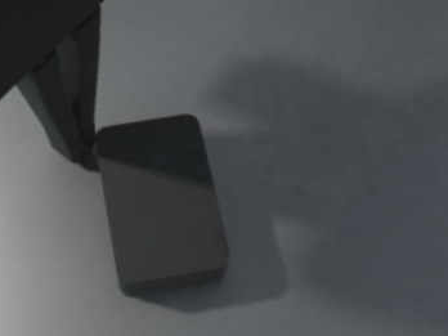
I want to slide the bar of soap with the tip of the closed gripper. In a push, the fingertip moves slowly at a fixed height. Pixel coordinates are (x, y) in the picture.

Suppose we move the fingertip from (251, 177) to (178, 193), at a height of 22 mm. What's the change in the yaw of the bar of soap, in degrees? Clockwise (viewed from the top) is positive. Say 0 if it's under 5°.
0
